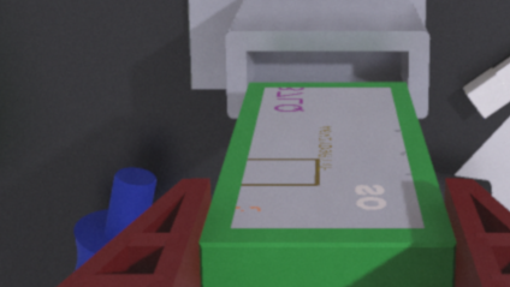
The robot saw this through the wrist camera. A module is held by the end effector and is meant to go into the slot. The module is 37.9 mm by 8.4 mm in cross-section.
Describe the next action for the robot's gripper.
It's lined up and straight, so slide it straight in.

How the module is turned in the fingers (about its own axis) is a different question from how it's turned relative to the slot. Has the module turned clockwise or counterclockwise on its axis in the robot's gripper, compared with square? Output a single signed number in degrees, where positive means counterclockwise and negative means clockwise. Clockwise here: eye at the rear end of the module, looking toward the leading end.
0
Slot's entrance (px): [327, 75]
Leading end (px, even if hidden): [327, 98]
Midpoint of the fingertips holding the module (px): [327, 217]
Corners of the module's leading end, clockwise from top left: [251, 83], [404, 83], [403, 112], [251, 112]
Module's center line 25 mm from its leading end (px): [327, 135]
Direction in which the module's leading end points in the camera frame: [0.00, -0.20, 0.98]
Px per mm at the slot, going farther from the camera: 3.6
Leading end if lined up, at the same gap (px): [327, 98]
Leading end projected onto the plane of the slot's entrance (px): [327, 75]
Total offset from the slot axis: 0.0 mm
